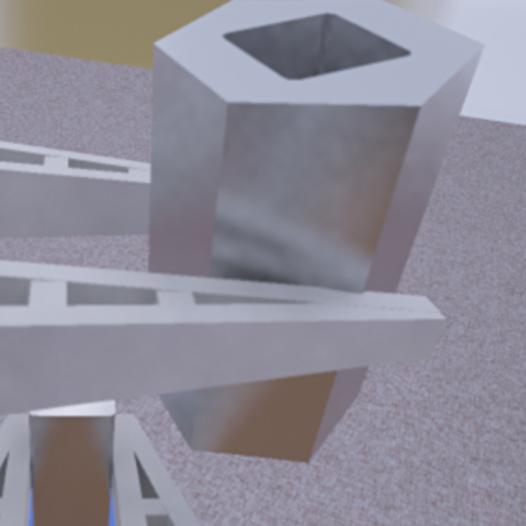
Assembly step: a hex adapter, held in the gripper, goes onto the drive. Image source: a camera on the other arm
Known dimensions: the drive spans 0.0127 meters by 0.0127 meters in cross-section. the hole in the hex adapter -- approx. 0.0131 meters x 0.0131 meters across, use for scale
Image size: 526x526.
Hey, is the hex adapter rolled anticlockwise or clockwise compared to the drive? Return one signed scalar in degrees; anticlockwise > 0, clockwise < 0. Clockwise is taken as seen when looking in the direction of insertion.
19

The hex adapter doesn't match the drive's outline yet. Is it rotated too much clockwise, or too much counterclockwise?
It's rotated too much counterclockwise.

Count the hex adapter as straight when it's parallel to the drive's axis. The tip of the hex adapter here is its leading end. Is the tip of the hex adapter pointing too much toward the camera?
No

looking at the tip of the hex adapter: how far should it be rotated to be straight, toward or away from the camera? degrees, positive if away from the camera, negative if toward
-12°

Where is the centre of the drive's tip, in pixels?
[71, 389]

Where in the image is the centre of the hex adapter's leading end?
[248, 385]

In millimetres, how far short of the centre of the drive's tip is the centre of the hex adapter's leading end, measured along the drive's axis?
3.0 mm

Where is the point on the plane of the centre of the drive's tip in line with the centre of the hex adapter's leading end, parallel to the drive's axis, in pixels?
[245, 402]
